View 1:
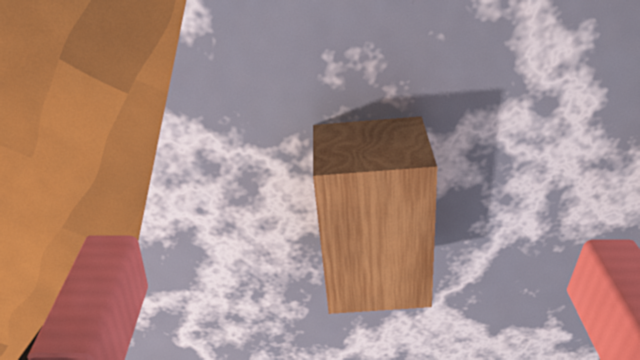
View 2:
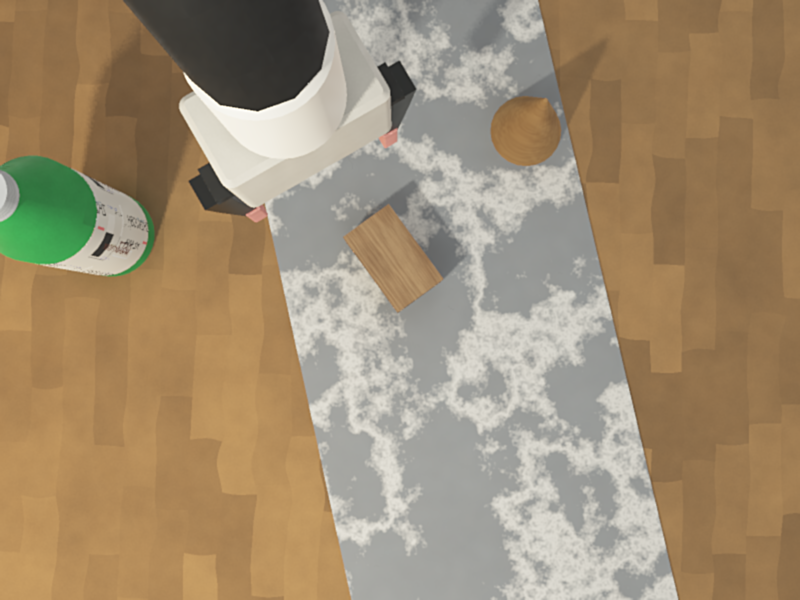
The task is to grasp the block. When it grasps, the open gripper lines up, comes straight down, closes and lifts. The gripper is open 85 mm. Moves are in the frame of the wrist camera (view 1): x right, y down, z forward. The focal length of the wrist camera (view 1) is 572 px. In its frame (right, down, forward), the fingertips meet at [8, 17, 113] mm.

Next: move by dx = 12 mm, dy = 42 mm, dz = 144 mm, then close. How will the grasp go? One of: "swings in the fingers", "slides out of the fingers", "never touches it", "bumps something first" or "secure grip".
never touches it

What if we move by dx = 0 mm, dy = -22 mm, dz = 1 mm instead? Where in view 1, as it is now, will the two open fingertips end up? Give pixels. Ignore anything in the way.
[144, 152] and [572, 156]
